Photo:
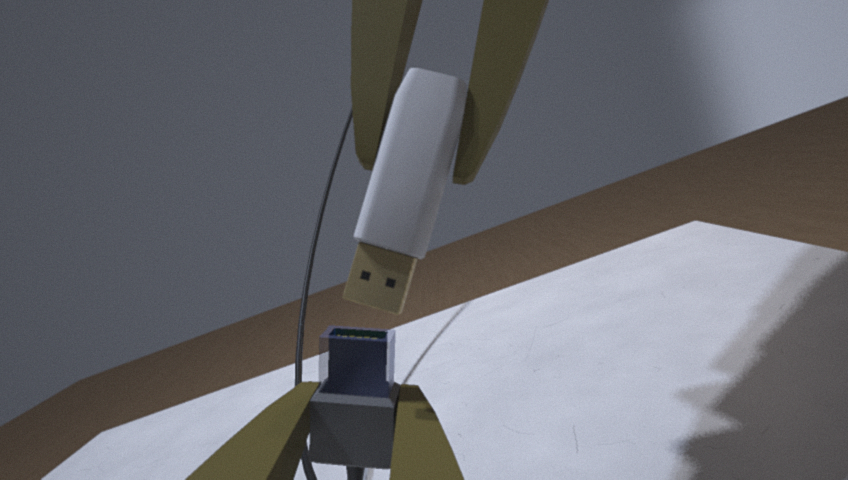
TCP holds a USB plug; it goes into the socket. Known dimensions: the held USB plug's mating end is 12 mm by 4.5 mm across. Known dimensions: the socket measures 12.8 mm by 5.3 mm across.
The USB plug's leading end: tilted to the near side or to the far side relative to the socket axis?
Near side
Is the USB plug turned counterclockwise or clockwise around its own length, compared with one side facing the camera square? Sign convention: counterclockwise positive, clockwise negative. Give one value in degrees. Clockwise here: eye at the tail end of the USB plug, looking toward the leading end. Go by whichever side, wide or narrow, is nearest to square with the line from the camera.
-10
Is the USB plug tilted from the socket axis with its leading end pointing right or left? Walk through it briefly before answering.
Leading end at (372, 306)
30 mm back along its center line: (412, 166)
If it were straight, that would be at (376, 157)
The difference has a component of 38.2 px right
At about 4.96 px/mm, that's 38.2 / 4.96 = 7.7 mm
Its tail end leans asin(7.7 / 30) = 15° that way, so its leading end points left
So: Left
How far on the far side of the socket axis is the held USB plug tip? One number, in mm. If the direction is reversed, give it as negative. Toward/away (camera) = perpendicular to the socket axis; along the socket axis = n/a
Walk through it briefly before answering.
Leading end at (372, 306), socket at (358, 333)
Gap along the axis ≈ 9.3 mm
Pushed straight in, it lands at (371, 350)
Its miss has a component of 16.8 px to the near side
Scale that way ≈ 1.61 px/mm
Offset = 16.8 / 1.61 = 10.4 mm
So: -10.4
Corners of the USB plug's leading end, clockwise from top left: (341, 298), (347, 297), (401, 313), (398, 315)
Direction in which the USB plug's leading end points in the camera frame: [-0.27, 0.96, -0.06]
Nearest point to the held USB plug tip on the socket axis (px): (359, 293)
